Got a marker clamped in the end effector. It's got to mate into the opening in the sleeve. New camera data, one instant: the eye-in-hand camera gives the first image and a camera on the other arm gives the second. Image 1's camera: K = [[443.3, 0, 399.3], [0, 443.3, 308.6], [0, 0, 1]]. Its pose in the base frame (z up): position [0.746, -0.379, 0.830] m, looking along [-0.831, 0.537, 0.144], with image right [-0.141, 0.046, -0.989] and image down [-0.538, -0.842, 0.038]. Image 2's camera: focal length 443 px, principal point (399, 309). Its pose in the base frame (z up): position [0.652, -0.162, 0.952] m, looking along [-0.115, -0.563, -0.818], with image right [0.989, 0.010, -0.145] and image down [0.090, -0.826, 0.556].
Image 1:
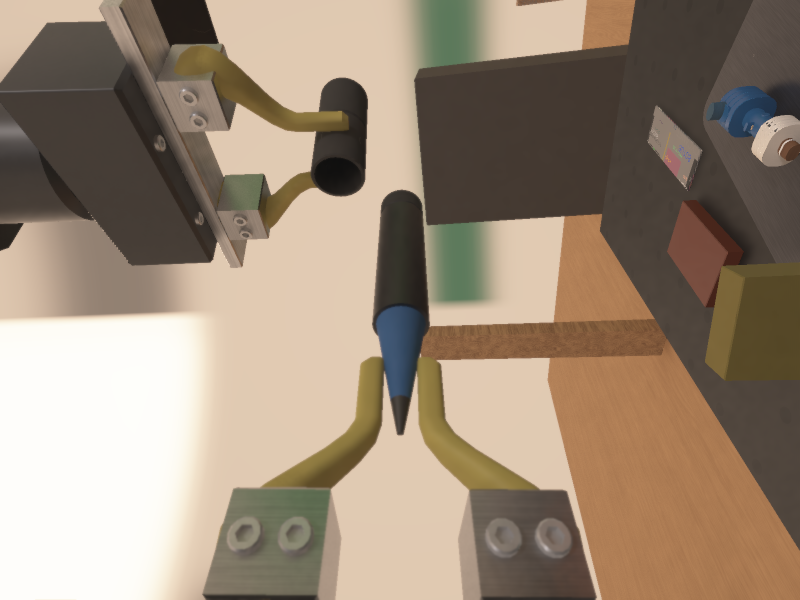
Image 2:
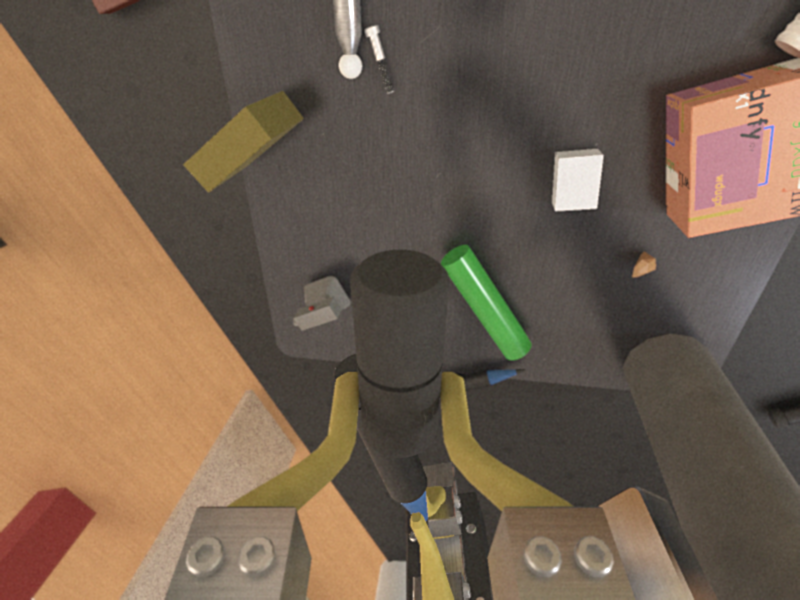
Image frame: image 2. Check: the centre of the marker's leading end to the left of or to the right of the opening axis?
left
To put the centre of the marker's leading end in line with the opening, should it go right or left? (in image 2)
right
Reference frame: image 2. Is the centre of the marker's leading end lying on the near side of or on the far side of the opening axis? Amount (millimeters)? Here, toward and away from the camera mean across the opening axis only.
far side, 24.1 mm
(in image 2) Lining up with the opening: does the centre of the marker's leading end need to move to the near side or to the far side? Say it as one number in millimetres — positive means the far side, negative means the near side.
-24.1
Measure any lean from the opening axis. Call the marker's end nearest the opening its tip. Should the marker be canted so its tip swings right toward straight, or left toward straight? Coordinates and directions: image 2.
Right
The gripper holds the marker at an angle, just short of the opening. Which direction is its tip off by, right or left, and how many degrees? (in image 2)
Left, 15 degrees
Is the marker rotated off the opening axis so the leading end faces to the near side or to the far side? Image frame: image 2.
far side
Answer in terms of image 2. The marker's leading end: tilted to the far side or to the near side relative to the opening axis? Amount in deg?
far side, 3°
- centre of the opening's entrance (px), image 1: (338, 176)
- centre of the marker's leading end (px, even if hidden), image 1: (401, 207)
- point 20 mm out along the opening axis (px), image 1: (334, 216)
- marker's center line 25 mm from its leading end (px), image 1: (401, 243)
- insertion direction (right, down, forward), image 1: [-0.02, -0.84, 0.55]
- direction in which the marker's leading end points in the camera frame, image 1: [0.01, -0.67, 0.74]
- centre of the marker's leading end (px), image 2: (355, 368)
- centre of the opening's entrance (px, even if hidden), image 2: (399, 426)
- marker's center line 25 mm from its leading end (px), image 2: (378, 419)
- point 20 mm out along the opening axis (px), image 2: (399, 468)
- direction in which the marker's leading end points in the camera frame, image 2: [-0.26, -0.78, -0.57]
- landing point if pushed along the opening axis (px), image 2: (355, 363)
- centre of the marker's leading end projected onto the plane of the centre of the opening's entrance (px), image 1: (401, 204)
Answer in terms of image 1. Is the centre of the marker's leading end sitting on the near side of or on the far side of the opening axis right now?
far side
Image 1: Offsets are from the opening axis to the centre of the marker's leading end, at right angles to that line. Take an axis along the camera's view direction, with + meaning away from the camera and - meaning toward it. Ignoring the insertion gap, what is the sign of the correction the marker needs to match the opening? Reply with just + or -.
-
